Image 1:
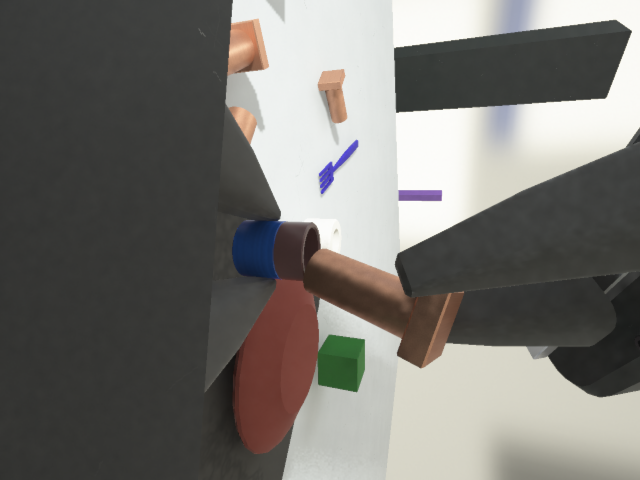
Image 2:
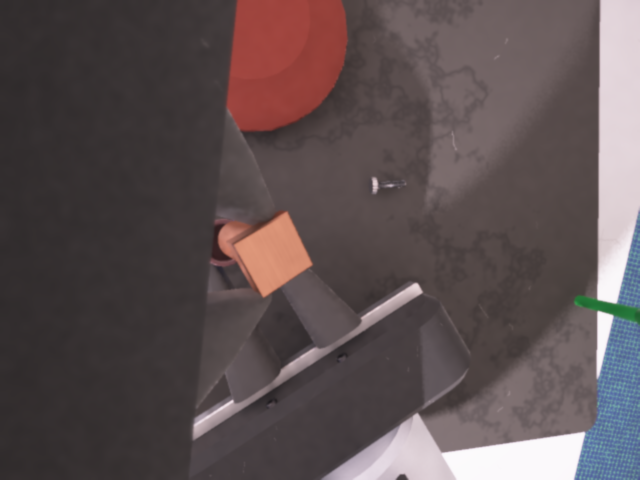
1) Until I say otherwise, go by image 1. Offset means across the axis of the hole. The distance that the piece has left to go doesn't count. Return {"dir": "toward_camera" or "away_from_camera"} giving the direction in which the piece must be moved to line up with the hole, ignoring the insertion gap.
{"dir": "away_from_camera"}
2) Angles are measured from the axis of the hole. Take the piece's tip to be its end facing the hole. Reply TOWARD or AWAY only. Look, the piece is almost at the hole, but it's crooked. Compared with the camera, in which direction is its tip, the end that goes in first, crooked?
AWAY
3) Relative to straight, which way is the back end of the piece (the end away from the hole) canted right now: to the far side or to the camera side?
Camera side
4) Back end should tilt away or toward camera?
away
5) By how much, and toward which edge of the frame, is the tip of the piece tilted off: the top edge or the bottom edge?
16° toward the top edge
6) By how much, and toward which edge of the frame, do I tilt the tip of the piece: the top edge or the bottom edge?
16° toward the bottom edge
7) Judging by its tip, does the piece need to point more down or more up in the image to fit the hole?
down
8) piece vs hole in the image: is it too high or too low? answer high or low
low
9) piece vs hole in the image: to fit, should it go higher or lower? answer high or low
high
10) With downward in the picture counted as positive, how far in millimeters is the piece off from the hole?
+6 mm
